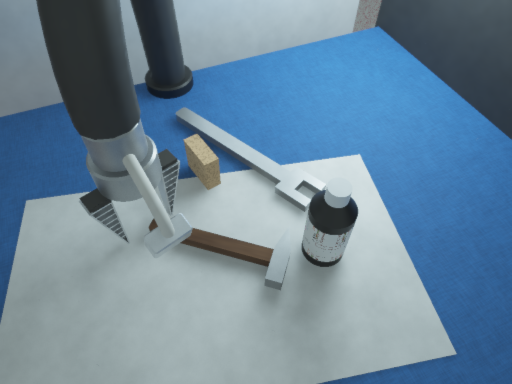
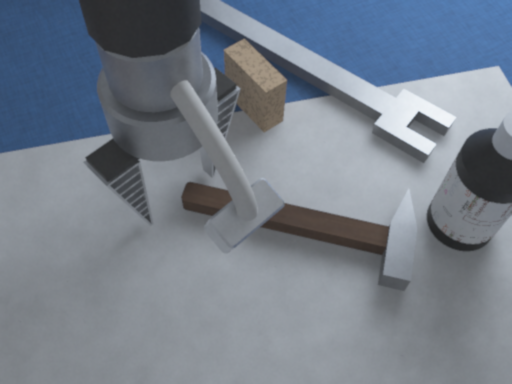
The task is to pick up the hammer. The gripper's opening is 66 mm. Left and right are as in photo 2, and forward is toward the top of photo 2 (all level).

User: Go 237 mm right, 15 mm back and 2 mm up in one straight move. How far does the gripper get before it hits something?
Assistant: About 87 mm
